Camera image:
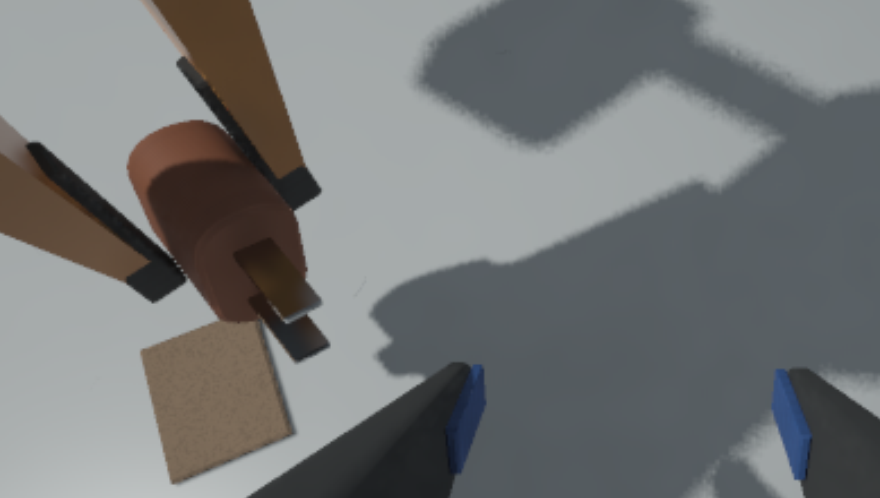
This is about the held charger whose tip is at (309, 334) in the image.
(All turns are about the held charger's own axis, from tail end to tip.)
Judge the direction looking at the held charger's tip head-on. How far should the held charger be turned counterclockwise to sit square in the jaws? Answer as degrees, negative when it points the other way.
16

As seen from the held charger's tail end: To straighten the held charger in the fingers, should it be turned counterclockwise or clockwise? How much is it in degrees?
16° clockwise
